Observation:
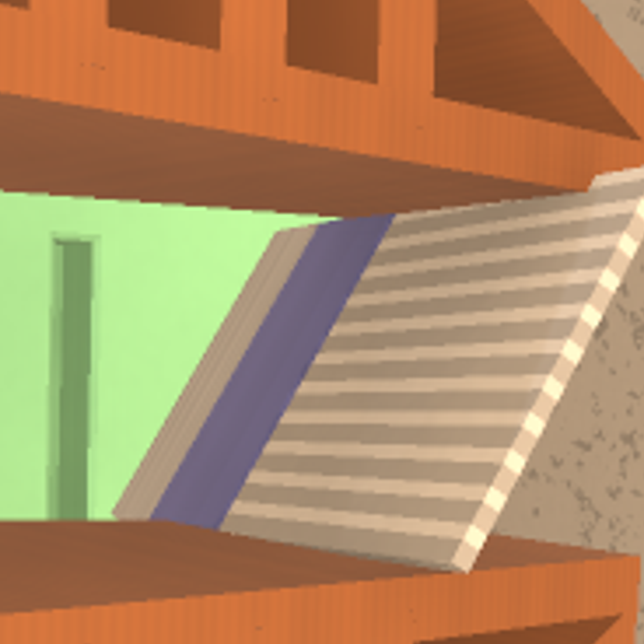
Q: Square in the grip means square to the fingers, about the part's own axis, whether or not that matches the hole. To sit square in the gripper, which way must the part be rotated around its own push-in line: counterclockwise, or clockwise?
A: It must be rotated counterclockwise, by 31.4 degrees.
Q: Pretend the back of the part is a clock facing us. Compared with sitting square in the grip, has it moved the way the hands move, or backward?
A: It has moved the way the hands move, 31.4°.
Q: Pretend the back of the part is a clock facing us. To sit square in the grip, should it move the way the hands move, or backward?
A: It should move backward, 31.4°.
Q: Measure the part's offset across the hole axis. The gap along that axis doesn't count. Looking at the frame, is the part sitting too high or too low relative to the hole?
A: Too high
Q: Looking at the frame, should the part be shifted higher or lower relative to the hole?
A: Lower
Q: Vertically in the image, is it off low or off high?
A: High
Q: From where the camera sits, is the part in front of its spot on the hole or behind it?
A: behind
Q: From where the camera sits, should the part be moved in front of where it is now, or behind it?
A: in front
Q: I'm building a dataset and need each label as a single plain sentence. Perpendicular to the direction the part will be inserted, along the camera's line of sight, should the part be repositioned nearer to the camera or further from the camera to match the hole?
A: It should be repositioned nearer to the camera.
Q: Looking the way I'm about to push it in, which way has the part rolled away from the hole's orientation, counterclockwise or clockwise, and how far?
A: Clockwise, 31.4°.
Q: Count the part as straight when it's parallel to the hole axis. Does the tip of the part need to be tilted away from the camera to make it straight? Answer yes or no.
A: no
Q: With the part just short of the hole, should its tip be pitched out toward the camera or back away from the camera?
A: Out toward the camera
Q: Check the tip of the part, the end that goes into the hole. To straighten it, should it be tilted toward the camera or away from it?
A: Toward the camera
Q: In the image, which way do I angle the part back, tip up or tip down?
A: Tip up
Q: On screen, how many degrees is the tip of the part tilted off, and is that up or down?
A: 2.1°, down
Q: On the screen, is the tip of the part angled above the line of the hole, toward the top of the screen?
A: No
